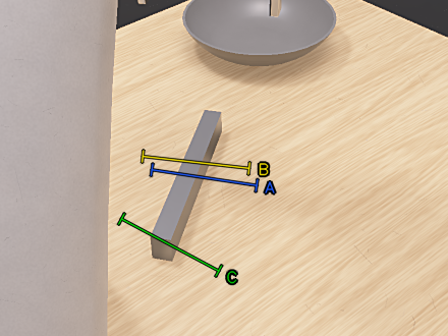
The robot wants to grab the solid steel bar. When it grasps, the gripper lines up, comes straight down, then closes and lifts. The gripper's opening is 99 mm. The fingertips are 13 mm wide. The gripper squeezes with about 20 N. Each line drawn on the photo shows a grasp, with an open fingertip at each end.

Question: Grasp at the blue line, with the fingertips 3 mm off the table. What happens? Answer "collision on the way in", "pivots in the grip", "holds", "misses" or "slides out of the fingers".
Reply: holds
